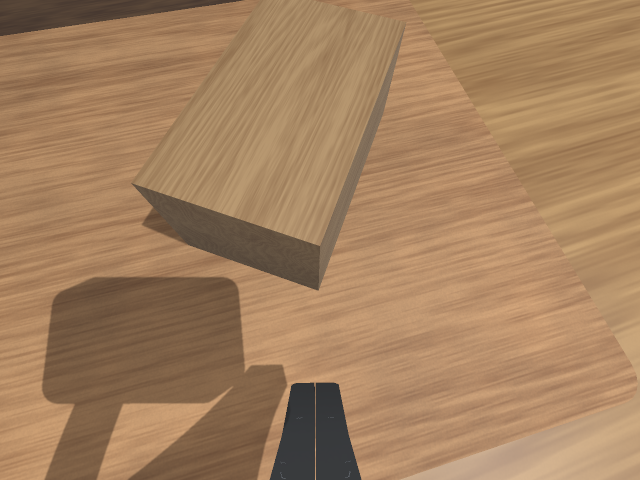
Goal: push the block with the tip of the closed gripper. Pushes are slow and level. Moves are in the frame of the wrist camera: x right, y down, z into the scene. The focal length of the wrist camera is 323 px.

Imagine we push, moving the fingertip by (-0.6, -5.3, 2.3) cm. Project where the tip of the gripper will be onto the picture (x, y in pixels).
(299, 206)

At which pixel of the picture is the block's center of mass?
(292, 138)

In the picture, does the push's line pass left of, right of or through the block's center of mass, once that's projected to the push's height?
Through it

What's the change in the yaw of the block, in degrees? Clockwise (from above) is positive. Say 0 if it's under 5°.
0
